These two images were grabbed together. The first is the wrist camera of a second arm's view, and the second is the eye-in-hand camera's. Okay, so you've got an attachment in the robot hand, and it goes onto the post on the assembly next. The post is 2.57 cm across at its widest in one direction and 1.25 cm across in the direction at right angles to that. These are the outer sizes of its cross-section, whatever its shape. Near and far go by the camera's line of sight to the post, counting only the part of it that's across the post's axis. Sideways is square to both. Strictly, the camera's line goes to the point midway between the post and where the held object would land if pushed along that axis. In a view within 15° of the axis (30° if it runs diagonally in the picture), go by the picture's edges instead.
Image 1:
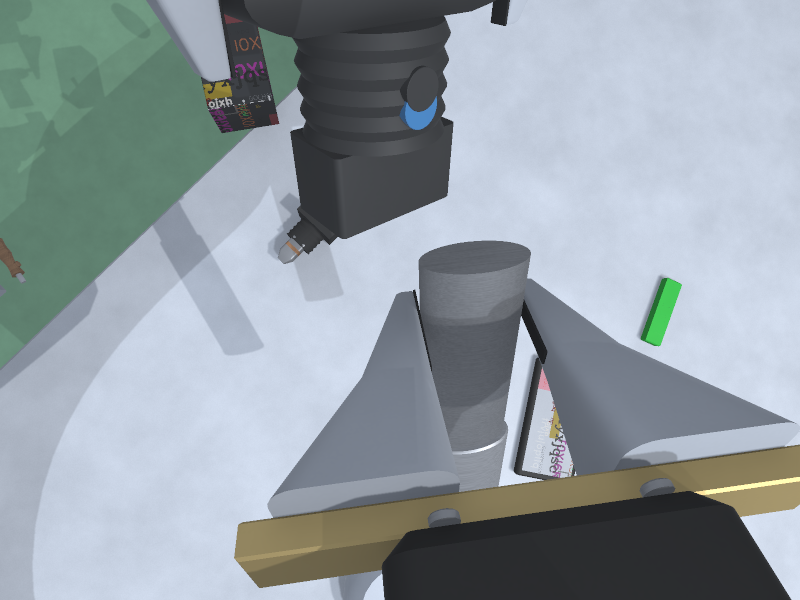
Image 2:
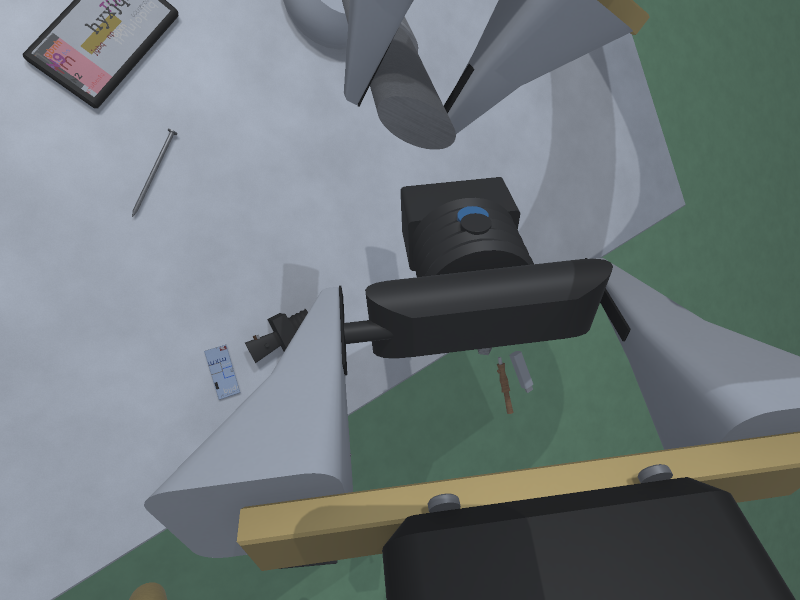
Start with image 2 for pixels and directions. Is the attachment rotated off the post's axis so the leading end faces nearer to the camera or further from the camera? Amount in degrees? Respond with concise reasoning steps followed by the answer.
If it were straight, the attachment would be seen about 39° from end-on
It's seen about 37° from end-on
Its back end leans 39 - 37 = 2° nearer to the camera, so its leading end points further from the camera
So: Further, 2°

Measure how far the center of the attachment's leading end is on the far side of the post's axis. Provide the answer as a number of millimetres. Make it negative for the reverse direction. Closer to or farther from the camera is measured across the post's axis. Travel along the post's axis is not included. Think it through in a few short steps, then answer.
Image 2: leading end at x=450, y=206, post at x=417, y=124
Image 1: leading end at x=375, y=201, post at x=474, y=256
Let g be the gap along the axis, d the offset away from image 2's camera, and s the offset to the right in image 2
s ≈ 0.3 mm
In image 2 it looks 26.3 mm out along the axis: 0.49 g + 0.87 d = 26.3
In image 1 it looks 11.7 mm out along the axis: 0.82 g + 0.22 d - 0.54 s = 11.7
Solving: g = 7.5 mm, d = 26.0 mm
So: 26.0

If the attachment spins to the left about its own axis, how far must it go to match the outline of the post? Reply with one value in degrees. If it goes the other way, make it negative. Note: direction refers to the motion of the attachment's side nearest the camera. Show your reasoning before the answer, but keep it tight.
Across its leading end, its midline runs from x=401, y=211 to x=500, y=201
Matched to the post, that would run from x=408, y=187 to x=489, y=224
So it's rolled about 33° to the left
So: -33
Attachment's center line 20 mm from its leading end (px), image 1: x=373, y=116
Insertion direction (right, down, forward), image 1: [0.05, 0.76, 0.65]
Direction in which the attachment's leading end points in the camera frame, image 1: [-0.01, 0.76, 0.65]
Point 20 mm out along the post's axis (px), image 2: x=432, y=162
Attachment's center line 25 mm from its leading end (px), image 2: x=468, y=258
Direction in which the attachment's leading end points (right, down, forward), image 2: [-0.12, -0.71, 0.70]
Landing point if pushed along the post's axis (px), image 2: x=445, y=192
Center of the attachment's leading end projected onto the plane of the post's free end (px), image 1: x=378, y=229
